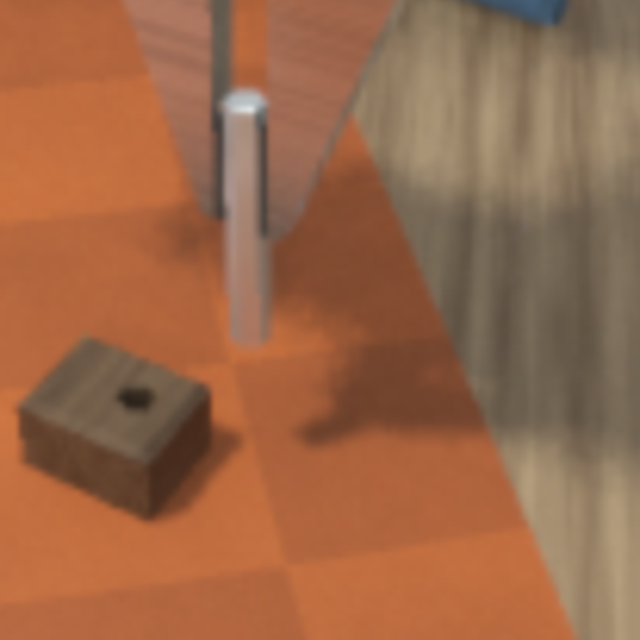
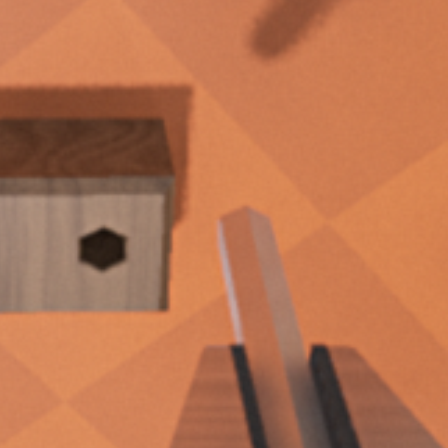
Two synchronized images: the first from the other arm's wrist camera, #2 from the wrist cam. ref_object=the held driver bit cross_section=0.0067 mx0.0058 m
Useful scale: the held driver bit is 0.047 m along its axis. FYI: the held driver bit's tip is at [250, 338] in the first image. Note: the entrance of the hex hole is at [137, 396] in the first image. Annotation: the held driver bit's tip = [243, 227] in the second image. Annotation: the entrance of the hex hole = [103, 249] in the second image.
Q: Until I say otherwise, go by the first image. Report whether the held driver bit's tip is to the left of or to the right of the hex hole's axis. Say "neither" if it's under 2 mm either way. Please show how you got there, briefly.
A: Tip at [250, 338], hex hole at [137, 396]
Gap along the axis ≈ 11.4 mm
Pushed straight in, it lands at [249, 387]
Its miss has a component of 111.5 px to the right
Scale that way ≈ 5.9 px/mm
Offset = 111.5 / 5.9 = 18.9 mm
Final answer: right
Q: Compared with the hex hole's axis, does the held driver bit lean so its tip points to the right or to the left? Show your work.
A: Tip at [250, 338]
30 mm back along its center line: [246, 190]
If it were straight, that would be at [253, 192]
The difference has a component of 6.4 px to the left
At about 6.5 px/mm, that's 6.4 / 6.5 = 1.0 mm
Its rear end leans asin(1.0 / 30) = 2° that way, so its tip points to the right
Final answer: right
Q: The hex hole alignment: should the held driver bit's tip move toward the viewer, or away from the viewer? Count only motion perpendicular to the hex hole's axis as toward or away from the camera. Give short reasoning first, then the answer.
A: The first image: tip at [250, 338], hex hole at [137, 396]
The second image: tip at [243, 227], hex hole at [103, 249]
Let g be the gap along the axis, d the offset away from the first image's camera, and s the offset to the right in the first image
s ≈ 18.9 mm
In the first image it looks 8.7 mm out along the axis: 0.71 g + 0.7 d - 0.03 s = 8.7
In the second image it looks -1.1 mm out along the axis: 0.6 g - 0.72 d - 0.35 s = -1.1
Solving: g = 11.3 mm, d = 1.8 mm
Final answer: toward
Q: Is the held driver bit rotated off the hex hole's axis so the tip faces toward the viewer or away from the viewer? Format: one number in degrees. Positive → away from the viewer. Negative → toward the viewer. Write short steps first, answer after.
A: If it were straight, the held driver bit would be seen about 47° from end-on
It's seen about 48° from end-on
Its rear end leans 48 - 47 = 1° away from the viewer, so its tip points toward the viewer
Final answer: -1
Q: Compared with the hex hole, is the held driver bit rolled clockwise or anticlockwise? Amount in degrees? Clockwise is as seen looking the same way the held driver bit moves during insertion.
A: 0°
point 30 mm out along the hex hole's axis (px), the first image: [131, 258]
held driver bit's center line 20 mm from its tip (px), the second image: [270, 348]
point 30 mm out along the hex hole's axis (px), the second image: [121, 428]
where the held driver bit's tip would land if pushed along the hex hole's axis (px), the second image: [227, 172]
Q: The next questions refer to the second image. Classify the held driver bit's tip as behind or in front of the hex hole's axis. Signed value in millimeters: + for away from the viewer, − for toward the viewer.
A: -8.3
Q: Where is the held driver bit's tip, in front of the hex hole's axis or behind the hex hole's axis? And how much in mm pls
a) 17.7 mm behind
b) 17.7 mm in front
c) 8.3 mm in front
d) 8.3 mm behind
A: c
